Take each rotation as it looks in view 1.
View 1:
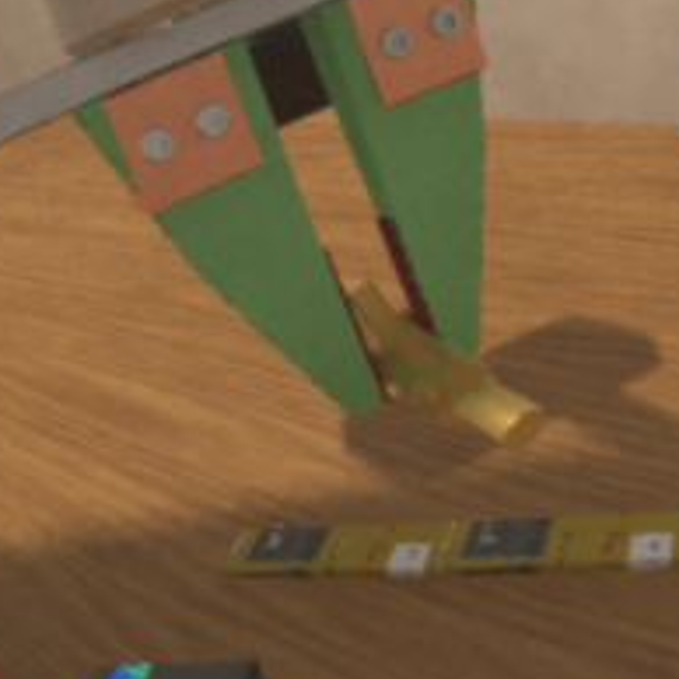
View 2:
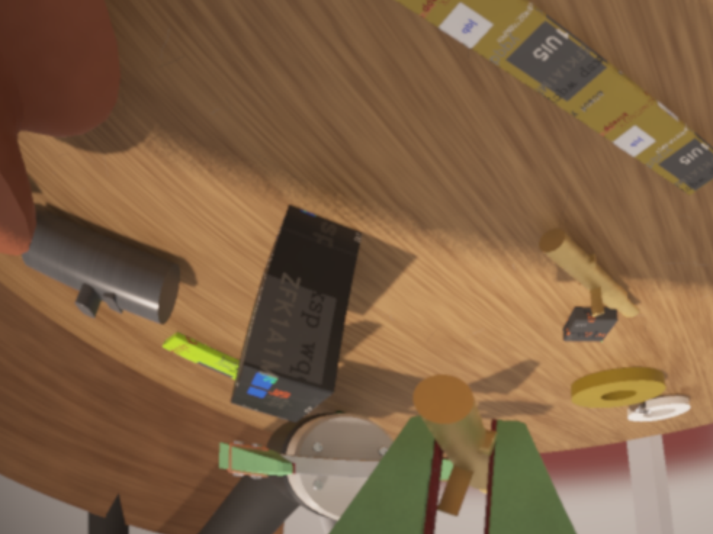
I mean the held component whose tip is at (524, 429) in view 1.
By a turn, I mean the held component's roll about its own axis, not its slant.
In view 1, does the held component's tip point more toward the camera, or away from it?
toward

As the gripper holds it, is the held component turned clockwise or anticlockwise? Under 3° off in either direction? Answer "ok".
anticlockwise

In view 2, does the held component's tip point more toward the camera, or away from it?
away

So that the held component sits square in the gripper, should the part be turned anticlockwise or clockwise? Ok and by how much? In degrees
clockwise, 14°
